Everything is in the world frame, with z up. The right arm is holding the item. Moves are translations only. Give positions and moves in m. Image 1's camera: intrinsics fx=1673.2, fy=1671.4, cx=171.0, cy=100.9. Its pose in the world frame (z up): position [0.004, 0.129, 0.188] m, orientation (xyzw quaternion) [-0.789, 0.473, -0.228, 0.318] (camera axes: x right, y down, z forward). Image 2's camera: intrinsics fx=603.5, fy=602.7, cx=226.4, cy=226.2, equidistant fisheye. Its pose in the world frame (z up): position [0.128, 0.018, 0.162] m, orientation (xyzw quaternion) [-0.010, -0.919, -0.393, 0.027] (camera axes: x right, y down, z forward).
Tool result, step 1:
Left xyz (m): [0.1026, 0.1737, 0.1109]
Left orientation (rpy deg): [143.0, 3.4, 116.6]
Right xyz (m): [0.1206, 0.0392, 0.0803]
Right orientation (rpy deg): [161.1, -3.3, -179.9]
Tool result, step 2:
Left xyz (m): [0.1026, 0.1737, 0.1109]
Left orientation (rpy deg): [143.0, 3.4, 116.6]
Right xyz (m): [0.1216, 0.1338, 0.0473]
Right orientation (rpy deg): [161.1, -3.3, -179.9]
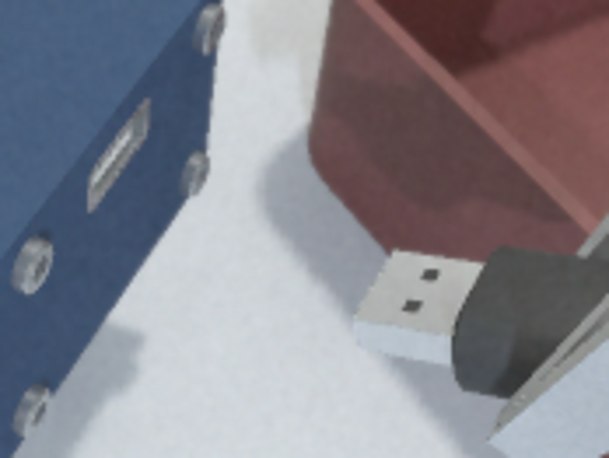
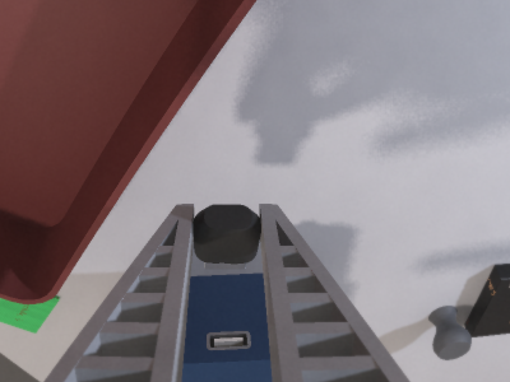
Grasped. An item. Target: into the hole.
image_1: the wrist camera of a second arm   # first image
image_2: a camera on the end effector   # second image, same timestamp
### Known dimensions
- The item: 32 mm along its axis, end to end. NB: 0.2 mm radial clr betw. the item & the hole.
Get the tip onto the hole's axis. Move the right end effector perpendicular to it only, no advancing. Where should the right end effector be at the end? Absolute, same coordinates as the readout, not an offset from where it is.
[0.1208, 0.1338, 0.0544]
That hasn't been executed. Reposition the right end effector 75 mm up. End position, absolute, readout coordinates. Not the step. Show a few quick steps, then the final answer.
Now at [0.1216, 0.1338, 0.0473]
Move by [0.0000, 0.0000, 0.0750]
x: 0.1216 + 0.0000 = 0.1216
y: 0.1338 + 0.0000 = 0.1338
z: 0.0473 + 0.0750 = 0.1223
Answer: [0.1216, 0.1338, 0.1223]
